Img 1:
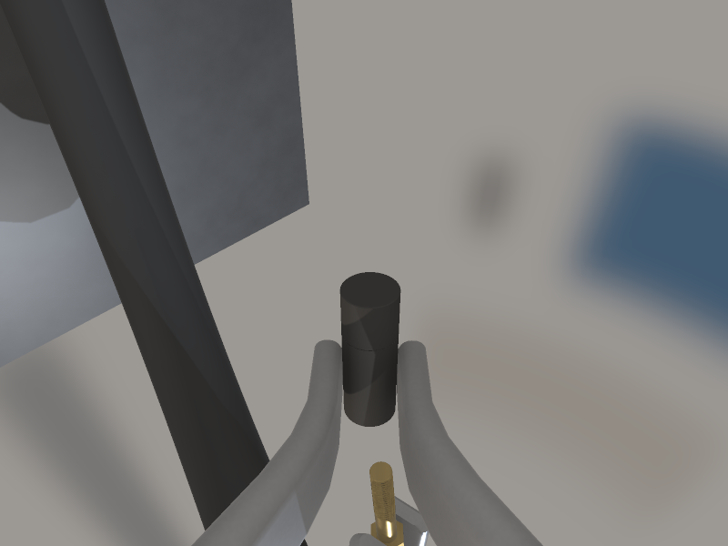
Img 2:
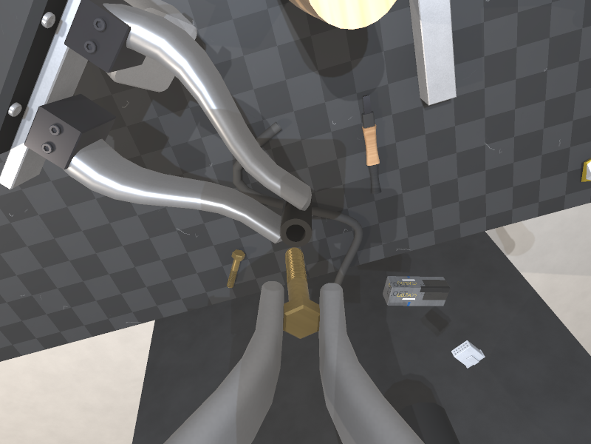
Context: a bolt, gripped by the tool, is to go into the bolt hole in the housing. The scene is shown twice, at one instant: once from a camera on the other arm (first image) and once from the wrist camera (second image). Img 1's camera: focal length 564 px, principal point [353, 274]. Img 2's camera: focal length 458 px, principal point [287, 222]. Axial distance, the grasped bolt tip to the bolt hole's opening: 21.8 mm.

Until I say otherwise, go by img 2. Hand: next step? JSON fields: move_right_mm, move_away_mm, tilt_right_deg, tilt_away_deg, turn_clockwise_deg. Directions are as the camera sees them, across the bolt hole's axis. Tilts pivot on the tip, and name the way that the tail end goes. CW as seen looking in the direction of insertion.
{"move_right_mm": 0.1, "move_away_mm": 3.5, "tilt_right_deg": -5, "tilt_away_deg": 2, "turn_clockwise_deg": 0}
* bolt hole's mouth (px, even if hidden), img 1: [369, 406]
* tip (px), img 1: [380, 471]
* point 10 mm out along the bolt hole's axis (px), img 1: [369, 434]
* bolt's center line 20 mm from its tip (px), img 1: [384, 512]
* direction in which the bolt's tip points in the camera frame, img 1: [-0.08, -0.78, -0.62]
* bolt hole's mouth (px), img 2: [295, 233]
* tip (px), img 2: [294, 254]
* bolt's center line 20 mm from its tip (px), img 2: [297, 288]
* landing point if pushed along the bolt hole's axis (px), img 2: [295, 224]
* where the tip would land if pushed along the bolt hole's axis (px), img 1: [382, 412]
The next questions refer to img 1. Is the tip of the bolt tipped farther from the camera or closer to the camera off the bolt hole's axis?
closer
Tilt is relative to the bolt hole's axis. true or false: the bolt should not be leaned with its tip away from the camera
false
